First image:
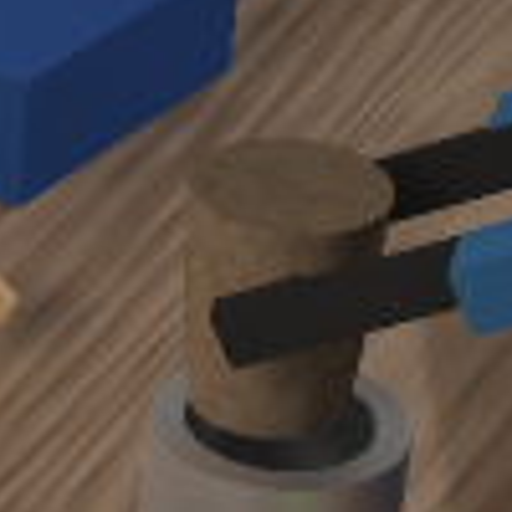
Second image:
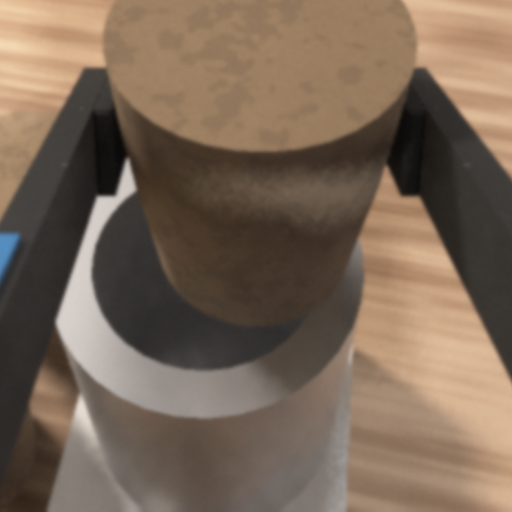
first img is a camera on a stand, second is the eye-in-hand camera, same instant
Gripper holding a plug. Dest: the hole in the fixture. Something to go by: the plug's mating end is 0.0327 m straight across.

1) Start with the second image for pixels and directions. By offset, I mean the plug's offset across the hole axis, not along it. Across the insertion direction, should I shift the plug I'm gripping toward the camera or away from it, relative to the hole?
I should shift it toward the camera.
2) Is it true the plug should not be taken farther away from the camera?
Yes
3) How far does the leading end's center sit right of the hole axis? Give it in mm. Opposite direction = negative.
7.0
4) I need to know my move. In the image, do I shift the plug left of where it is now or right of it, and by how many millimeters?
Left of it, 7.0 mm
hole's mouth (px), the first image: (280, 420)
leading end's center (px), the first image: (267, 396)
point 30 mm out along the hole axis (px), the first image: (297, 268)
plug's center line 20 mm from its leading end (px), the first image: (278, 296)
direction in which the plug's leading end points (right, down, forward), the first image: [-0.01, 0.81, 0.58]
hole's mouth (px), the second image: (206, 258)
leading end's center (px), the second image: (254, 237)
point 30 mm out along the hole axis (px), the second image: (199, 123)
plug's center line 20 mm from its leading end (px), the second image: (256, 152)
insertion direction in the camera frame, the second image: [0.01, 0.70, 0.71]
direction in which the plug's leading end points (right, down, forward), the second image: [0.01, 0.70, 0.71]
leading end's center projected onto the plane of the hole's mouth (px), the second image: (254, 237)
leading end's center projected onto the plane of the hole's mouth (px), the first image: (267, 396)
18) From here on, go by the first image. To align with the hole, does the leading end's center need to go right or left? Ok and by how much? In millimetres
2.7 mm right
